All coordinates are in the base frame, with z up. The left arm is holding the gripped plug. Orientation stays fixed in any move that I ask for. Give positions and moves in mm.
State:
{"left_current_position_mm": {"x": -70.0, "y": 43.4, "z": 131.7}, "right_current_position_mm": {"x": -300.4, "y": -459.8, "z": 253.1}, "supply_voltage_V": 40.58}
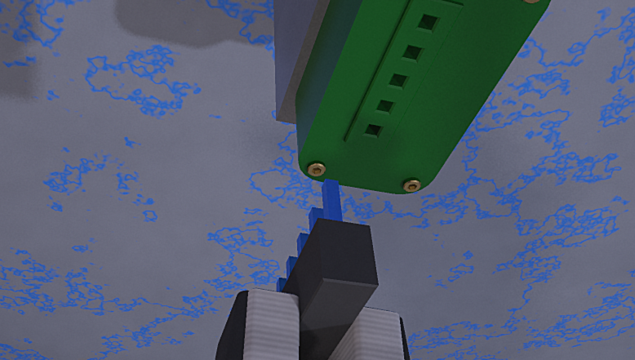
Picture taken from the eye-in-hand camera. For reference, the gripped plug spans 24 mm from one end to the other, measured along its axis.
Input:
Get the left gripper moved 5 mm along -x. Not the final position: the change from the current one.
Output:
{"x": -5.0, "y": 0.0, "z": 0.0}
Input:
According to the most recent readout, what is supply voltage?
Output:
40.58 V
